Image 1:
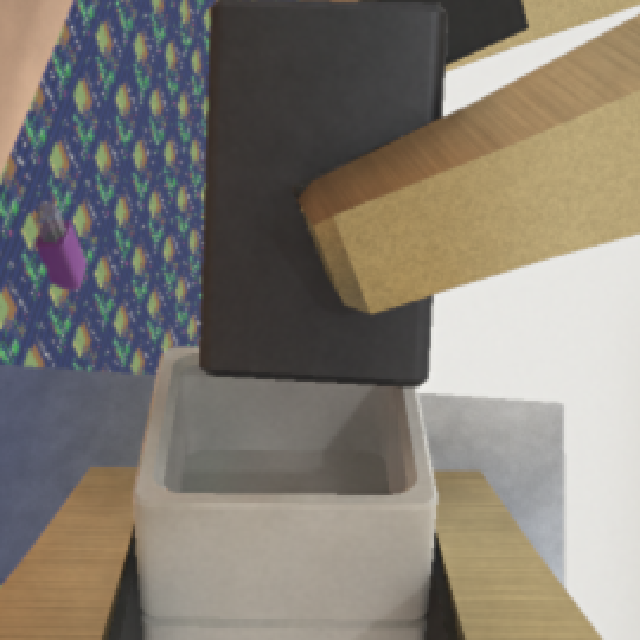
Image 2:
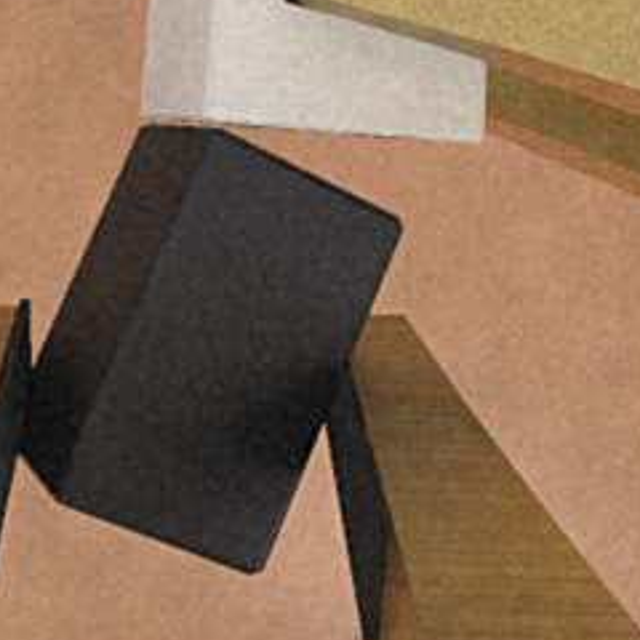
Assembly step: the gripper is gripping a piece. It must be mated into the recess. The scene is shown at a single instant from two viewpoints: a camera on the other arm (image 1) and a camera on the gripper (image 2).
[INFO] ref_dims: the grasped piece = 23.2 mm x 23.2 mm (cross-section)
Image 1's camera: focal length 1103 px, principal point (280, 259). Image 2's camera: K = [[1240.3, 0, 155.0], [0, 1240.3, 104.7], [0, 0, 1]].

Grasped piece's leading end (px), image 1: (318, 361)
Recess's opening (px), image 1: (285, 416)
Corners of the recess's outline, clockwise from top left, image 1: (182, 356), (389, 358), (409, 489), (160, 486)
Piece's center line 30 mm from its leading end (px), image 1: (330, 85)
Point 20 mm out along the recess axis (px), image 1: (287, 249)
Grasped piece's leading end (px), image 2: (268, 167)
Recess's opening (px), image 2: (299, 130)
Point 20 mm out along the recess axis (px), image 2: (285, 313)
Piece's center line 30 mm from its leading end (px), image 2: (153, 435)
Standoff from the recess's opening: 4.3 mm
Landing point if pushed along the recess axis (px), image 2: (271, 127)
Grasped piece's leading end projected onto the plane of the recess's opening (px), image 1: (318, 394)
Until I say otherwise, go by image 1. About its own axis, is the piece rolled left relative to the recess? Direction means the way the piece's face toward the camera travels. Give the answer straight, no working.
Yes
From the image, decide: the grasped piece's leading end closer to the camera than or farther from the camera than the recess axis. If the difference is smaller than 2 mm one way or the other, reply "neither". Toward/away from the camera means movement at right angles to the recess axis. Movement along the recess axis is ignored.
Farther
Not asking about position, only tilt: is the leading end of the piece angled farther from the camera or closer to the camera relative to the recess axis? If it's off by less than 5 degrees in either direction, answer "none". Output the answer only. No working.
Closer
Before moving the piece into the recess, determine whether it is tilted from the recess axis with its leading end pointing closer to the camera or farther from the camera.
Closer
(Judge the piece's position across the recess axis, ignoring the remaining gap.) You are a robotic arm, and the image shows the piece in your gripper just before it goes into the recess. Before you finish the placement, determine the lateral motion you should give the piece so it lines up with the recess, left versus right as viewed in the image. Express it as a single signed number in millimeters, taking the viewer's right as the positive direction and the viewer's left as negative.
-3.5 mm
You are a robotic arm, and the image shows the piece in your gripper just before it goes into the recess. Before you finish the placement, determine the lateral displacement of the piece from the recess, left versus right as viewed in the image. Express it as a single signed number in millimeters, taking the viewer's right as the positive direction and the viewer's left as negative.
+3.5 mm
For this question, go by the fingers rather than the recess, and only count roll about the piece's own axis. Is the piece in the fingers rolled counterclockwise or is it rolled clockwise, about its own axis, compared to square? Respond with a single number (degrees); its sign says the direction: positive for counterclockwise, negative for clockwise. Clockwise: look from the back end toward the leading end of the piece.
-22
